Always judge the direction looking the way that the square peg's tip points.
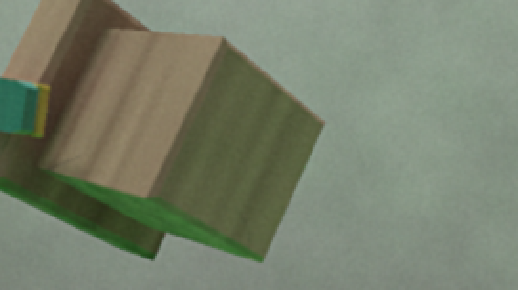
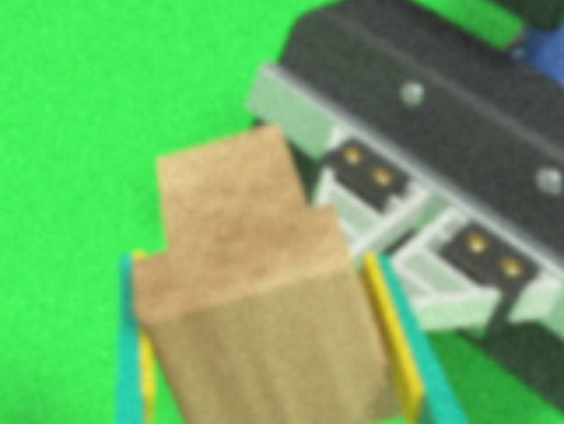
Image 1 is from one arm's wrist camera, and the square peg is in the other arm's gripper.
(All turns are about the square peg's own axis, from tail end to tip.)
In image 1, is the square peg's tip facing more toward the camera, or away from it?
Toward

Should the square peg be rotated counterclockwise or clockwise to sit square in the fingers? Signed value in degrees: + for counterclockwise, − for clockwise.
-20

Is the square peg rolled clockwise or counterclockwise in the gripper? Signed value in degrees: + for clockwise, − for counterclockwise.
-20

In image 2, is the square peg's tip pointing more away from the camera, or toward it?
Away
